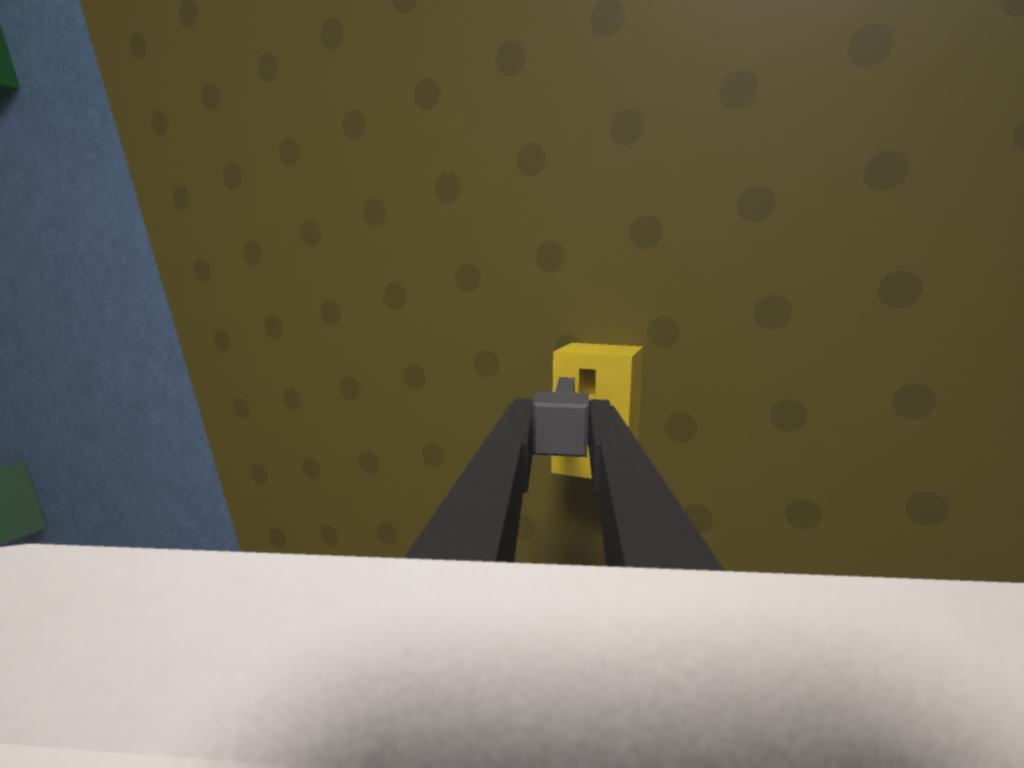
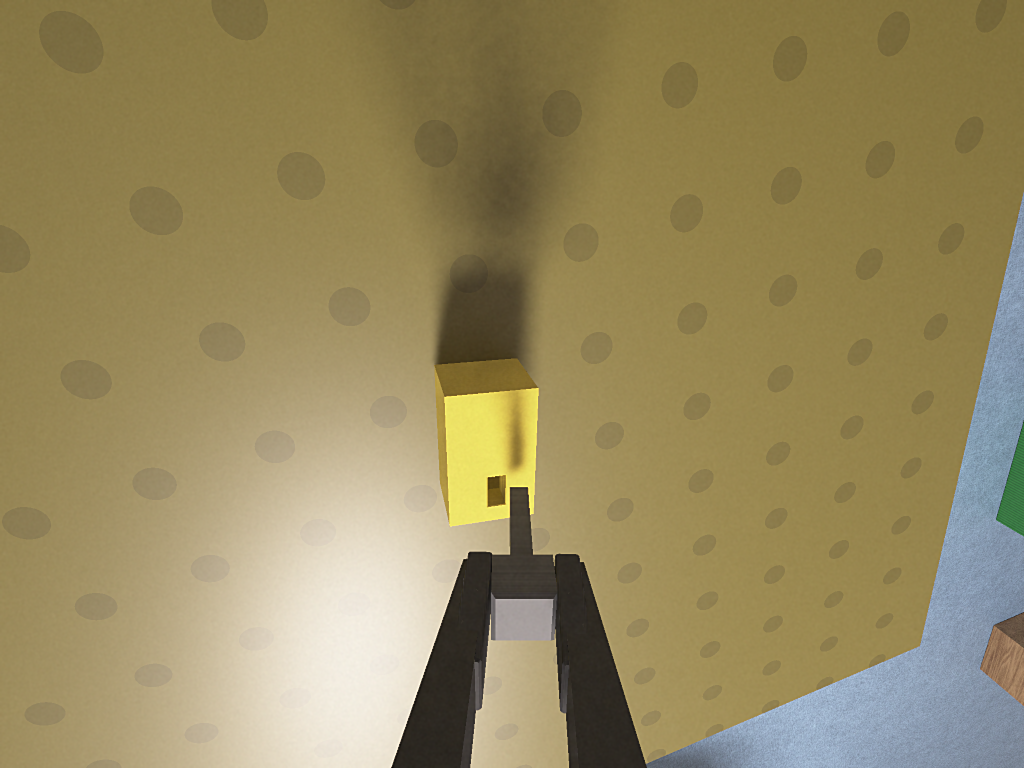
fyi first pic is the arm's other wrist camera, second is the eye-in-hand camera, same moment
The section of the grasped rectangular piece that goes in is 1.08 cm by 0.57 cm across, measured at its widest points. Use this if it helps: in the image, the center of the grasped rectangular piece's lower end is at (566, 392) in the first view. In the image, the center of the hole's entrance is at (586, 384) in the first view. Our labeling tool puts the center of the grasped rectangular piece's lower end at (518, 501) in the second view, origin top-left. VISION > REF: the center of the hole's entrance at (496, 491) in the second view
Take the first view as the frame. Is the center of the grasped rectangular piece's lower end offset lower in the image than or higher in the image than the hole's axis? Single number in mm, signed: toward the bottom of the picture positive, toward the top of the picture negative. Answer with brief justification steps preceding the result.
Tip at (566, 392), hole at (586, 384)
Gap along the axis ≈ 8.4 mm
Pushed straight in, it lands at (573, 387)
Its miss has a component of 3.4 px toward the bottom of the picture
Scale that way ≈ 2.68 px/mm
Offset = 3.4 / 2.68 = 1.3 mm
Answer: 1.3
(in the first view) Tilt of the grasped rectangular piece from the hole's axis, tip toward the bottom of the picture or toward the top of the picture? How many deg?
0°
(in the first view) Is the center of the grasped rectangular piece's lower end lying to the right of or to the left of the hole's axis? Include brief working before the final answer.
Tip at (566, 392), hole at (586, 384)
Gap along the axis ≈ 8.4 mm
Pushed straight in, it lands at (573, 387)
Its miss has a component of 13.6 px to the left
Scale that way ≈ 2.68 px/mm
Offset = 13.6 / 2.68 = 5.1 mm
Answer: Left
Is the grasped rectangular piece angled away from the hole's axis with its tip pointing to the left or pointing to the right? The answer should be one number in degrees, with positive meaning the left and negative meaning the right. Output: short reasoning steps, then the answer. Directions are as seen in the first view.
Tip at (566, 392)
30 mm back along its center line: (562, 415)
If it were straight, that would be at (539, 412)
The difference has a component of 22.6 px to the right
At about 3.19 px/mm, that's 22.6 / 3.19 = 7.1 mm
Its back end leans asin(7.1 / 30) = 14° that way, so its tip points to the left
Answer: 14
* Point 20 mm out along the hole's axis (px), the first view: (572, 397)
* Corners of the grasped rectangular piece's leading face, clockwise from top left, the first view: (559, 376), (575, 377), (574, 407), (558, 406)
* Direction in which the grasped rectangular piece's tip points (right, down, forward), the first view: [0.14, -0.22, 0.97]
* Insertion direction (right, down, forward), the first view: [0.37, -0.20, 0.91]
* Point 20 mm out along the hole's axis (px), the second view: (512, 530)
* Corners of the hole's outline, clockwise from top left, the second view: (487, 477), (506, 475), (505, 503), (487, 506)
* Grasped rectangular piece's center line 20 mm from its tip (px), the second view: (520, 544)
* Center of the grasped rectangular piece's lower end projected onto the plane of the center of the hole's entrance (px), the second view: (511, 485)
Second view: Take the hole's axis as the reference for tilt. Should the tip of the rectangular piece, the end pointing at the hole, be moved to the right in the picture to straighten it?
No
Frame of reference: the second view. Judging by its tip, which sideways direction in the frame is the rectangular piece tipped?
Right
